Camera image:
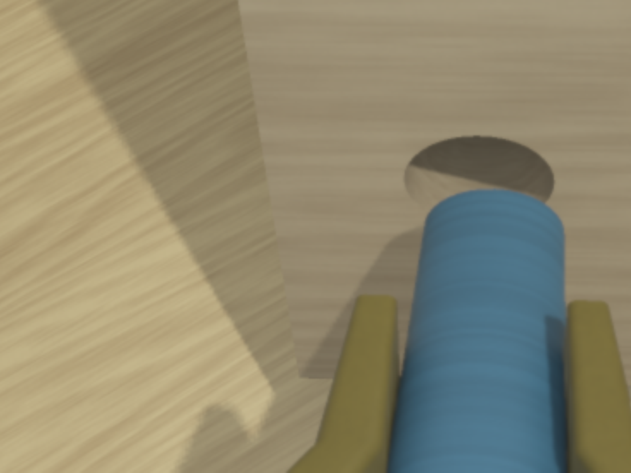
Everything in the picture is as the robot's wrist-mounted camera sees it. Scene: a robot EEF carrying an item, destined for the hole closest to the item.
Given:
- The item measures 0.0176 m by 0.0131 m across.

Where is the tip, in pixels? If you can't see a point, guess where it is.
[494, 228]
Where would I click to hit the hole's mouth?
[478, 181]
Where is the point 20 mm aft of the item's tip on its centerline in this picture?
[486, 341]
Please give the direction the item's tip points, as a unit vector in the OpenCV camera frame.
[0.07, -0.50, 0.86]
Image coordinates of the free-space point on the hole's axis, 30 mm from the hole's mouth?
[467, 358]
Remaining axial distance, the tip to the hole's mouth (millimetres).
9.0 mm
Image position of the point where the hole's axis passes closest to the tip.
[475, 228]
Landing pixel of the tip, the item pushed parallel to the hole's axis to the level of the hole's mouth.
[496, 182]
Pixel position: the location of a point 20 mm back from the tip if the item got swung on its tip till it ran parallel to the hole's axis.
[488, 352]
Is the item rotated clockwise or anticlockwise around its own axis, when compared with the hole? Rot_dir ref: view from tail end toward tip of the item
Clockwise
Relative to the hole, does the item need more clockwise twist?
No.
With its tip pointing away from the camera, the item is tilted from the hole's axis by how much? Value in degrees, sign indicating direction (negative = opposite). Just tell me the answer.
5
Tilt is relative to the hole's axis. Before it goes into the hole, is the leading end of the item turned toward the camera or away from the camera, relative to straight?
away
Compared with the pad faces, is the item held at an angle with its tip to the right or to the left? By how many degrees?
2° right
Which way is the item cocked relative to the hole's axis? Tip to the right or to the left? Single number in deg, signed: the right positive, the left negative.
1
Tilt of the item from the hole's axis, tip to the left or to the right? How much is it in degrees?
1° right
